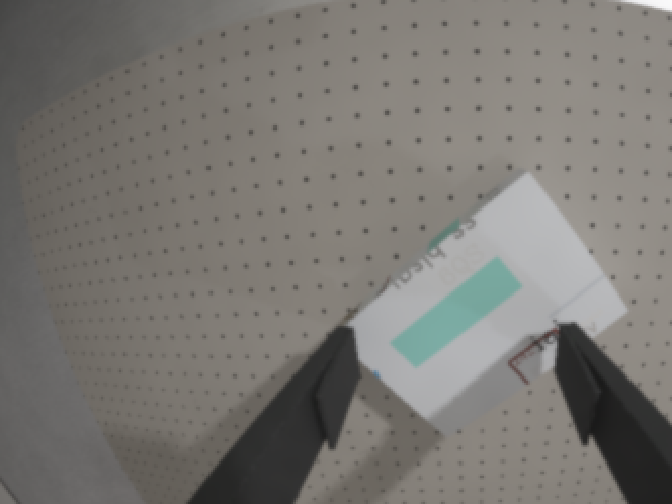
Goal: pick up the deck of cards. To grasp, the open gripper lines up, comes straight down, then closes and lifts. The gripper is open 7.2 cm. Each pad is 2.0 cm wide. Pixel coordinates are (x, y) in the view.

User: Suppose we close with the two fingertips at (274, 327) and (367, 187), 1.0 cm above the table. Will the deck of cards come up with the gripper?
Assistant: No.
